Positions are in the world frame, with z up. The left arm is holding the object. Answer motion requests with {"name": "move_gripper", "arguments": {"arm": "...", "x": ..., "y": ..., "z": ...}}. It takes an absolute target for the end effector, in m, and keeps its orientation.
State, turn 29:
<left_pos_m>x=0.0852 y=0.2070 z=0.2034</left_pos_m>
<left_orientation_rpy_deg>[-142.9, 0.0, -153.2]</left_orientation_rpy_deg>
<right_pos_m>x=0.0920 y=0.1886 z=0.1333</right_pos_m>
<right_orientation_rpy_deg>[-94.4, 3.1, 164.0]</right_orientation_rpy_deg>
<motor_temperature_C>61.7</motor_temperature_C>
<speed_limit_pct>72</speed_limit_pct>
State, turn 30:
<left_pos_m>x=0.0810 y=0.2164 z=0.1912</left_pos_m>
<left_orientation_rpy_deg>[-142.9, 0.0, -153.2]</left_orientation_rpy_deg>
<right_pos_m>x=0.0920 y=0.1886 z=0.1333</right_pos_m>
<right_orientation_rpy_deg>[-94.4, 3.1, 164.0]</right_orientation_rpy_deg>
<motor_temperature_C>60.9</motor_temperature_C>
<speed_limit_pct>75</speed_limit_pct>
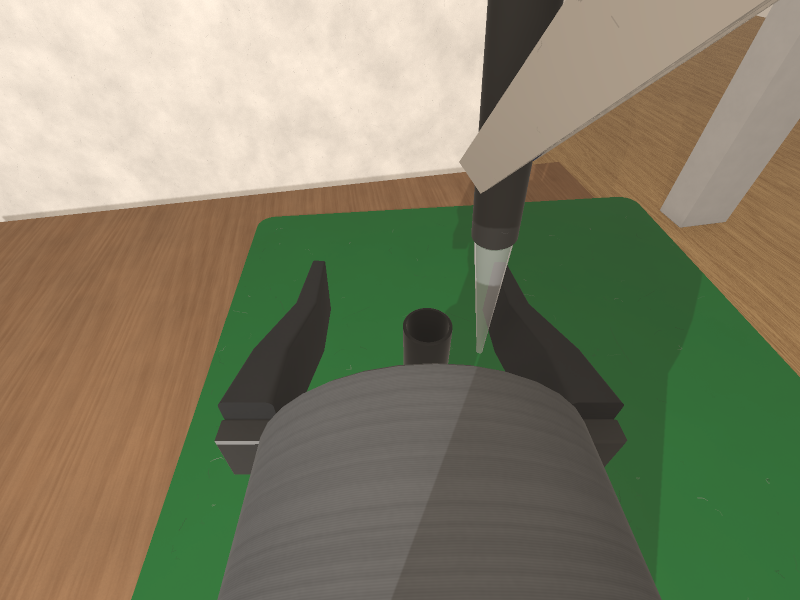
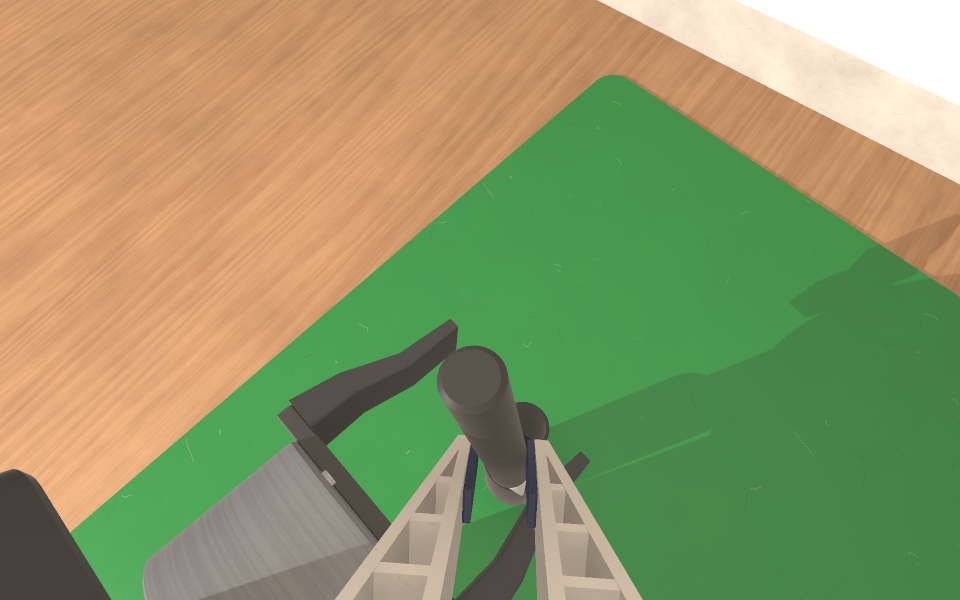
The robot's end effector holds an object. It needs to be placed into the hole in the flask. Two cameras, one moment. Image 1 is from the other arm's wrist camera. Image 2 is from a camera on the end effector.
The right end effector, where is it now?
x=0.0920 y=0.1886 z=0.1333

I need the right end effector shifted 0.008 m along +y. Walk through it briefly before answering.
Now at x=0.0920 y=0.1886 z=0.1333
Move by x=0.0000 y=0.0080 z=0.0000
x: 0.0920 + 0.0000 = 0.0920
y: 0.1886 + 0.0080 = 0.1966
z: 0.1333 + 0.0000 = 0.1333
So: {"name": "move_gripper", "arguments": {"arm": "right", "x": 0.0920, "y": 0.1966, "z": 0.1333}}
